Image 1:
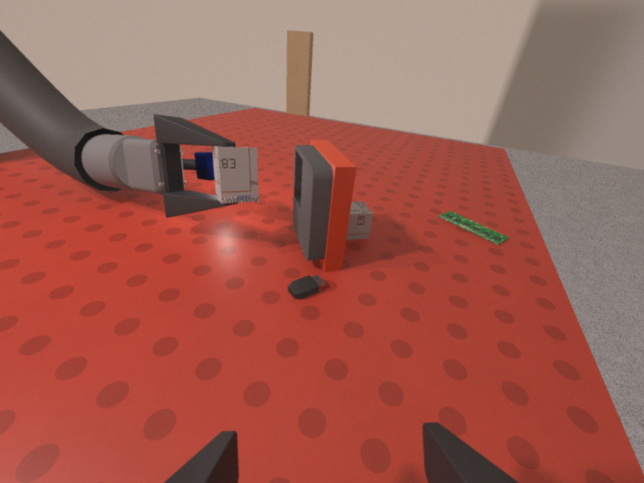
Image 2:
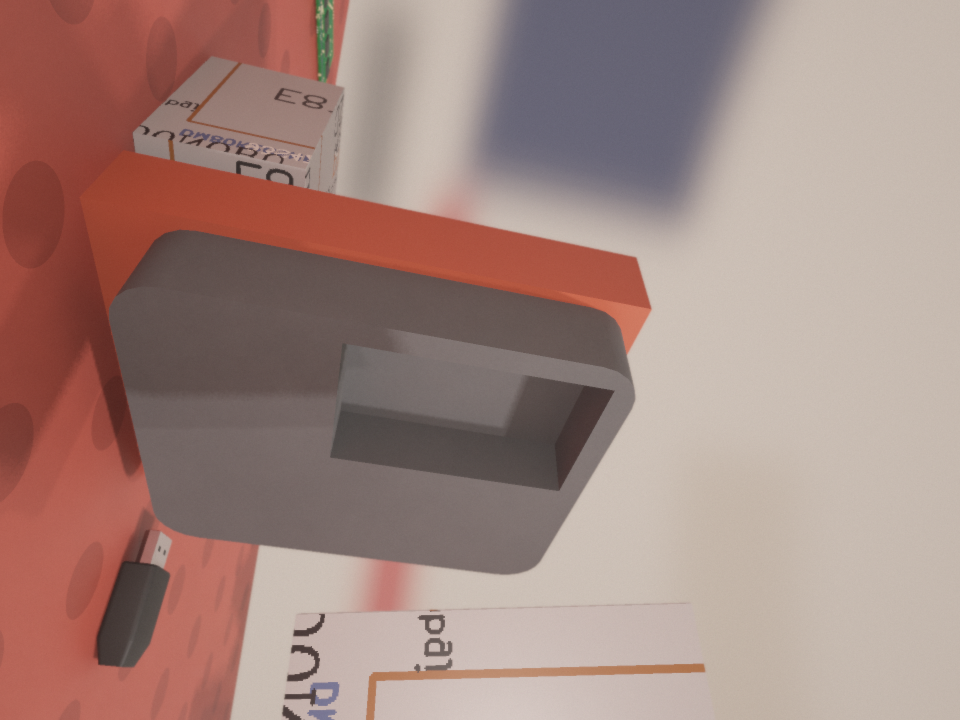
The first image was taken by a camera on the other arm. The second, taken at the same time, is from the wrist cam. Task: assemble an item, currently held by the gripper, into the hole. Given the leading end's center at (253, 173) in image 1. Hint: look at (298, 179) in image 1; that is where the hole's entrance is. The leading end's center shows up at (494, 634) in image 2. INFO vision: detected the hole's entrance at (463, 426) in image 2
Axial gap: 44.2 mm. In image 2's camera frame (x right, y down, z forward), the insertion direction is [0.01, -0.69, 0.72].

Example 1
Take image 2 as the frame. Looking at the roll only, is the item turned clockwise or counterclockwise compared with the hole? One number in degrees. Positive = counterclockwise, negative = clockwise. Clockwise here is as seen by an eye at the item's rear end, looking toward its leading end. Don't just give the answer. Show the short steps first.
Across its leading end, its midline runs from (325, 639) to (664, 629)
Matched to the hole, that would run from (321, 629) to (650, 638)
So it's rolled about 15° counterclockwise
So: 15
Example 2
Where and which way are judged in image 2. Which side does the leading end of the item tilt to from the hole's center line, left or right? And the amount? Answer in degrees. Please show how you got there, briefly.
Leading end at (494, 634)
10 mm back along its center line: (496, 711)
If it were straight, that would be at (494, 708)
The difference has a component of 2.4 px right
At about 7.29 px/mm, that's 2.4 / 7.29 = 0.3 mm
Its rear end leans asin(0.3 / 10) = 2° that way, so its leading end points left
So: 2 deg left
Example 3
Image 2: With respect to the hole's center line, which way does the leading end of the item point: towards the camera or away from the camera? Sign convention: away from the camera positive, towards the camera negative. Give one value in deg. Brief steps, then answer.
If it were straight, the item would be seen about 67° from end-on
It's seen about 79° from end-on
Its rear end leans 79 - 67 = 12° away from the camera, so its leading end points towards the camera
So: -12
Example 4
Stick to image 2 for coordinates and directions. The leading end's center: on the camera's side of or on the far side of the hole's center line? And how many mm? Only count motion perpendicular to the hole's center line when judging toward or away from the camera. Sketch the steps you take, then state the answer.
Image 2: leading end at (494, 634), hole at (463, 426)
Image 1: leading end at (253, 173), hole at (298, 179)
Let g be the gap along the axis, d the offset away from image 2's camera, and s the offset to the right in image 2
s ≈ 5.9 mm
In image 2 it looks 30.4 mm out along the axis: 0.76 g + 0.64 d - 0.02 s = 30.4
In image 1 it looks 44.1 mm out along the axis: 0.98 g - 0.19 d - 0.03 s = 44.1
Solving: g = 44.2 mm, d = -4.9 mm
So: 4.9 mm to the camera's side
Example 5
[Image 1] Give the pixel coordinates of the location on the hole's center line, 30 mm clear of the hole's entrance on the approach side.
(268, 180)
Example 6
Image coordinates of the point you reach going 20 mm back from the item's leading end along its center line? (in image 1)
(233, 174)
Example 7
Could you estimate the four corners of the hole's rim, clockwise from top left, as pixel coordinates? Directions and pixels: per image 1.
(295, 149), (302, 159), (300, 209), (294, 195)
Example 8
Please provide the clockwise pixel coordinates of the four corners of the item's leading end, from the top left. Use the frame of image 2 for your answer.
(296, 613), (691, 602), (644, 650), (348, 658)
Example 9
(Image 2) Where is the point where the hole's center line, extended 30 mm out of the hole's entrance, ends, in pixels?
(458, 562)
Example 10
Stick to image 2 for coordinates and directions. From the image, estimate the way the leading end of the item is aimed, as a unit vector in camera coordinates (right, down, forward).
[-0.02, -0.82, 0.57]
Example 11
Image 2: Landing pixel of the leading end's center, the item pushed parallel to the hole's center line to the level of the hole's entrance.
(493, 410)
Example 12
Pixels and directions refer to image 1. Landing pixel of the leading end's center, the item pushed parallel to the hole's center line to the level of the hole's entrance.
(297, 173)
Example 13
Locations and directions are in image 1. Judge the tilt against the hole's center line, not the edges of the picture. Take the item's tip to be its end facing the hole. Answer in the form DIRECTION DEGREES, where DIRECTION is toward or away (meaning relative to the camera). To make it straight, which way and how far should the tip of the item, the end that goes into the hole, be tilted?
toward 12
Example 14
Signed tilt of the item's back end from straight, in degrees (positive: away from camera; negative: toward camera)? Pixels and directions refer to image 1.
-12°
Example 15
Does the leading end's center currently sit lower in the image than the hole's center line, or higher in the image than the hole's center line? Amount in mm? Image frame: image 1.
6.5 mm higher
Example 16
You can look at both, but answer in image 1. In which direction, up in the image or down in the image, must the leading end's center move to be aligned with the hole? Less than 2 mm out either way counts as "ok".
down
